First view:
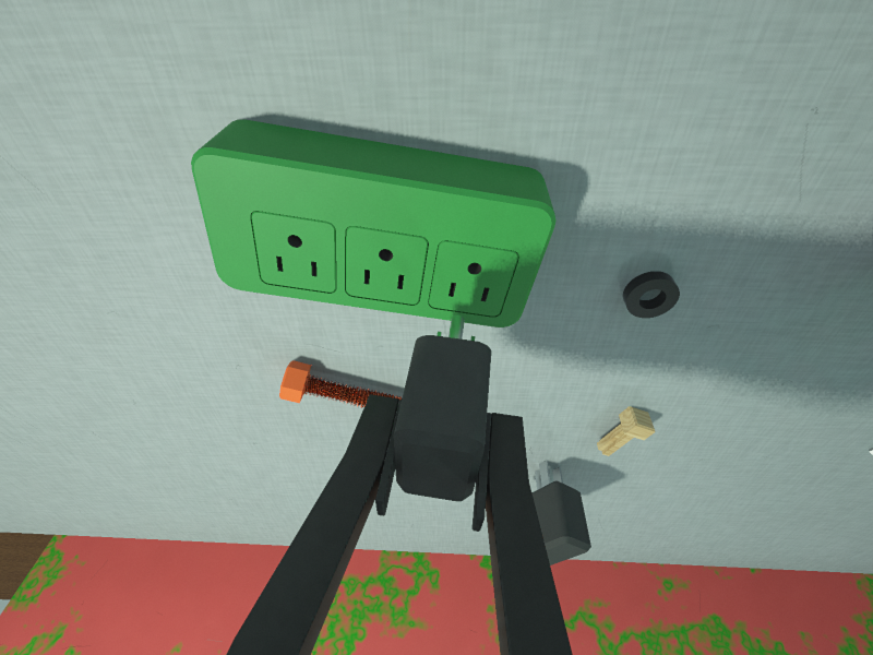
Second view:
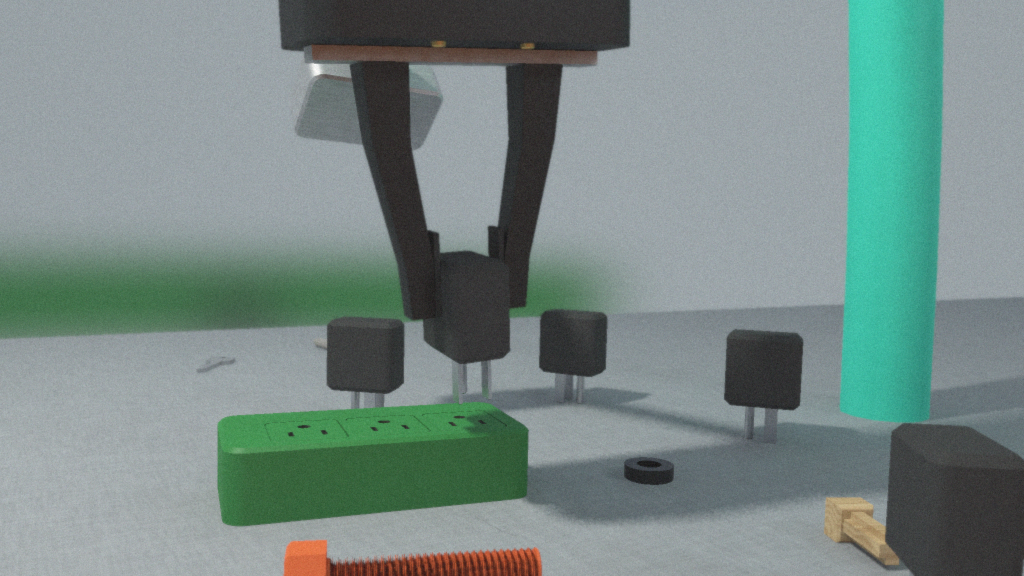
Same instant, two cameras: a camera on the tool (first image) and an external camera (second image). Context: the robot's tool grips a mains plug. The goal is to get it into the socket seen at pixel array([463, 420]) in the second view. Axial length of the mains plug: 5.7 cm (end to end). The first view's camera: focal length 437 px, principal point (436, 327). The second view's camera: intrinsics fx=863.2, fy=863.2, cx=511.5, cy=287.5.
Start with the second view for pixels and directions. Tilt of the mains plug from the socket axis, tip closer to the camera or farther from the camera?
farther

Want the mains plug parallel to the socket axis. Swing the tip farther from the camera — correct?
no

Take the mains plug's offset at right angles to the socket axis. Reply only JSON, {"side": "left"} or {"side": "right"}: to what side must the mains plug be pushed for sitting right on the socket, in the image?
{"side": "left"}

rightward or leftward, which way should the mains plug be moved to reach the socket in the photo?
leftward

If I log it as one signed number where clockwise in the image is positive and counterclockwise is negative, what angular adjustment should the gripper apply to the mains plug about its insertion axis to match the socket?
5°

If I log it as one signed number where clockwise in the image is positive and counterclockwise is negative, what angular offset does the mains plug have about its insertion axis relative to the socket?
-5°

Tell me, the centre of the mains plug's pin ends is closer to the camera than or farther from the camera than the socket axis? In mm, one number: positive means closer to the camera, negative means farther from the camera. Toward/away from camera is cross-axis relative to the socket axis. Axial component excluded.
+14

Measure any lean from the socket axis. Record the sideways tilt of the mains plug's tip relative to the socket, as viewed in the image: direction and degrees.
Right, 3°

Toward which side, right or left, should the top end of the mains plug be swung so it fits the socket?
right
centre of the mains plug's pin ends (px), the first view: (456, 329)
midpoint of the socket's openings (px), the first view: (471, 281)
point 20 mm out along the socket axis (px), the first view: (471, 316)
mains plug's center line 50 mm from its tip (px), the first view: (438, 453)
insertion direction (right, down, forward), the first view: [0.05, -0.68, 0.74]
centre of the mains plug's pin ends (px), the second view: (467, 396)
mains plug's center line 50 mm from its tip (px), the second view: (463, 274)
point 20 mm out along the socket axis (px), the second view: (464, 373)
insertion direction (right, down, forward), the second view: [-0.03, 1.00, 0.08]
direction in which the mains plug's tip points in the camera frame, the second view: [0.02, 0.98, 0.19]
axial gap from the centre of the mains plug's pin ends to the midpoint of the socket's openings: 13 mm
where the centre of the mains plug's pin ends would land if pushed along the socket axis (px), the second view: (466, 428)
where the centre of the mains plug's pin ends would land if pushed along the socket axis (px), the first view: (457, 307)

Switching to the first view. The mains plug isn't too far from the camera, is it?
Yes, it is.

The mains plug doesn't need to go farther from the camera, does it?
No, it doesn't.
